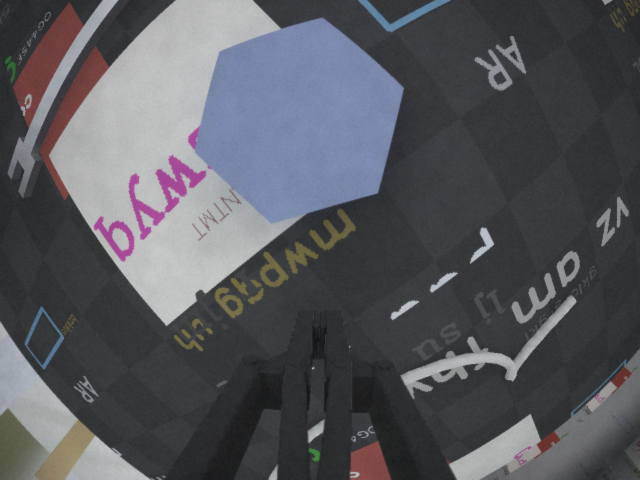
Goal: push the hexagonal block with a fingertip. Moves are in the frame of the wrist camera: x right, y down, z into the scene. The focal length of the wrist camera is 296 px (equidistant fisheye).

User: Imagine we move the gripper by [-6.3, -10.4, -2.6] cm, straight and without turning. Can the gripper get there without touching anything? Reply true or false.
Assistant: false
